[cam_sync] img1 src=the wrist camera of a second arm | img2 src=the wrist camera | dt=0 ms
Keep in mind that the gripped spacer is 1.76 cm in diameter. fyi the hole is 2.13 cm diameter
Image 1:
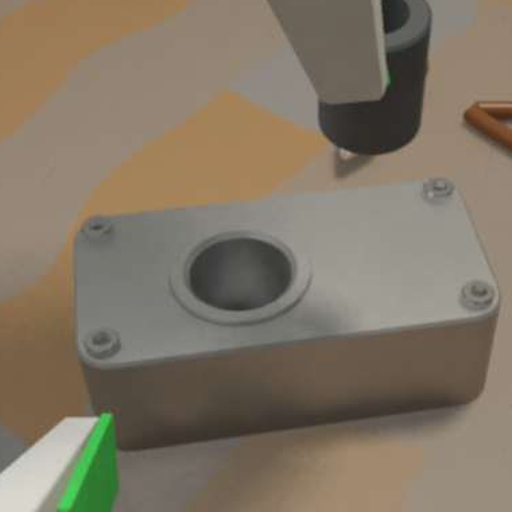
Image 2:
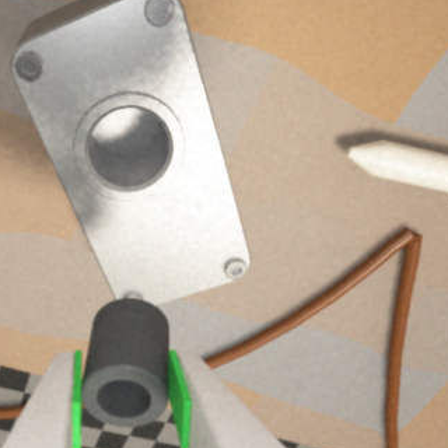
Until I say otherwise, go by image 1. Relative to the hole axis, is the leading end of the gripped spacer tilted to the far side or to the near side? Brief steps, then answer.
If it were straight, the gripped spacer would be seen about 53° from end-on
It's seen about 46° from end-on
Its tail end leans 53 - 46 = 7° to the near side, so its leading end points to the far side
=> far side
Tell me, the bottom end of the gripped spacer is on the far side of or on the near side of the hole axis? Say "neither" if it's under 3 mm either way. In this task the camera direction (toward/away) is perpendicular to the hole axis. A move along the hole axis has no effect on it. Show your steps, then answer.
Image 1: leading end at (369, 118), hole at (240, 269)
Image 2: leading end at (130, 329), hole at (129, 150)
Let g be the gap along the axis, d the offset away from image 1's camera, and s the offset to the right in image 1
s ≈ 24.7 mm
In image 1 it looks 23.8 mm out along the axis: 0.71 g + 0.7 d - 0.06 s = 23.8
In image 2 it looks -5.6 mm across the axis (right is positive): 1.0 d + 0.06 s = -5.6
Solving: g = 42.6 mm, d = -7.1 mm
=> near side
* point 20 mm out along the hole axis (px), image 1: (233, 195)
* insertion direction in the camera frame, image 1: [-0.01, 0.66, 0.75]
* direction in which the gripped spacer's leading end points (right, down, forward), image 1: [-0.01, 0.56, 0.83]
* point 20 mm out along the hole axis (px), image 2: (133, 182)
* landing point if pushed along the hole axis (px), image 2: (122, 237)
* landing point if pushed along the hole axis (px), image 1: (362, 291)
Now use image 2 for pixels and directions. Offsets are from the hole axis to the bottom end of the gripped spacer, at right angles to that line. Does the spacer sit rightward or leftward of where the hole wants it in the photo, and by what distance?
Leftward, 4.5 mm
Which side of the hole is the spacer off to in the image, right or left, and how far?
Left, 4.5 mm
